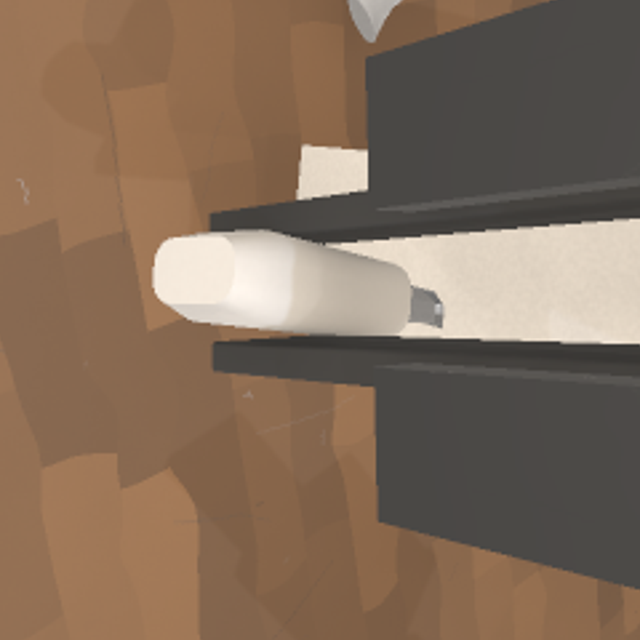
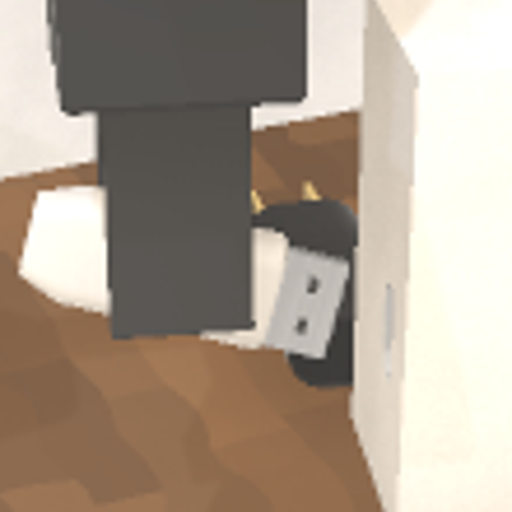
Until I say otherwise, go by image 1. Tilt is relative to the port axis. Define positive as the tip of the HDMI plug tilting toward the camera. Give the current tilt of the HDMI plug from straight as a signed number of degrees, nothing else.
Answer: -17
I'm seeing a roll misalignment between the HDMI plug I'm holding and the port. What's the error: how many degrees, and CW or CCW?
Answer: 11° CCW
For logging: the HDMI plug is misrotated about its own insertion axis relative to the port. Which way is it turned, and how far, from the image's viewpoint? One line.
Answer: counterclockwise 11 degrees
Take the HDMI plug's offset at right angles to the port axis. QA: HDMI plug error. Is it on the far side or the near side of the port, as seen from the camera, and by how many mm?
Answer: Near side, 4.0 mm
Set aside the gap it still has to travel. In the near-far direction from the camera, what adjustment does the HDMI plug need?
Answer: Move it farther from the camera.
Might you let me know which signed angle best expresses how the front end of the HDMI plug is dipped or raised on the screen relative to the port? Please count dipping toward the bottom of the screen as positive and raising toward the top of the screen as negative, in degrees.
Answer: +6°
